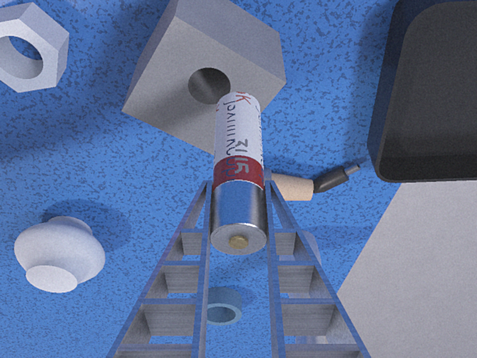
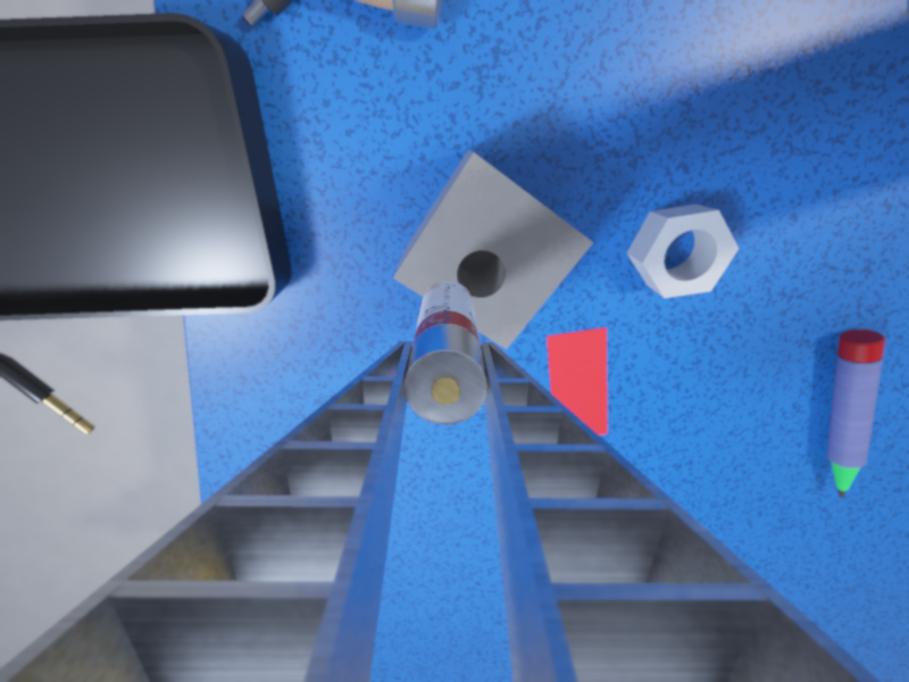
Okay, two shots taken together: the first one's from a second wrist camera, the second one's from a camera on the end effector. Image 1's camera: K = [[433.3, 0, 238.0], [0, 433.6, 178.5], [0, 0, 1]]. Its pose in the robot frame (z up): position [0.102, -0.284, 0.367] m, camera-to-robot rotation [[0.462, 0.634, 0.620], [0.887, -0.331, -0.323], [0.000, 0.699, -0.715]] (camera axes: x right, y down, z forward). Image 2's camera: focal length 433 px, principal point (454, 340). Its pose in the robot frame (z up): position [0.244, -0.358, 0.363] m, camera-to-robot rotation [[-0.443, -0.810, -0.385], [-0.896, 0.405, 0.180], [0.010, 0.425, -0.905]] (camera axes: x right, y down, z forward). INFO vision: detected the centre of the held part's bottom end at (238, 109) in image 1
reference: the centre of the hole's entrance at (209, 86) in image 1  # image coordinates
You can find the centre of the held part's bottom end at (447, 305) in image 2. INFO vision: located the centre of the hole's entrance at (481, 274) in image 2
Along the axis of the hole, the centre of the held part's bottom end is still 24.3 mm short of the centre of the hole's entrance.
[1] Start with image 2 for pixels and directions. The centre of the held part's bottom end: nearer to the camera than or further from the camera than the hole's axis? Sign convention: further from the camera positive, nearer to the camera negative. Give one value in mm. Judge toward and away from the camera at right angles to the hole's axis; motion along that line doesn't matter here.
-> 2.8
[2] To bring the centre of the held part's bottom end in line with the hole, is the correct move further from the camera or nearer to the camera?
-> nearer
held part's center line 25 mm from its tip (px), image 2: (447, 328)
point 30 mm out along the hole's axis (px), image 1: (205, 126)
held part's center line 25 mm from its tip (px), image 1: (238, 151)
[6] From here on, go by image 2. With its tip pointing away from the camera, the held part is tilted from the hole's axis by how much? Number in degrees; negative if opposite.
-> 4.3
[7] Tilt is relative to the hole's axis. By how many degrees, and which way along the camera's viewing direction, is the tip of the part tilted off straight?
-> 4.3° away from the camera
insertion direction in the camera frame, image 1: [0.00, -0.70, 0.72]
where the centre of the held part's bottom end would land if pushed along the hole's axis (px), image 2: (447, 284)
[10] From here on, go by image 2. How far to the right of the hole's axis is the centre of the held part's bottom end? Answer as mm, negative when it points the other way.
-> -13.9
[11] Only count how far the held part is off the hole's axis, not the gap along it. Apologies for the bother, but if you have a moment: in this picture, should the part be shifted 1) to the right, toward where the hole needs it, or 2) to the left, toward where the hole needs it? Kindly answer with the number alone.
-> 1
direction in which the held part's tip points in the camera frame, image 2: [-0.01, -0.36, 0.93]
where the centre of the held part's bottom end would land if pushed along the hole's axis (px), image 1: (238, 77)
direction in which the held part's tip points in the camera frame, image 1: [0.00, -0.75, 0.66]
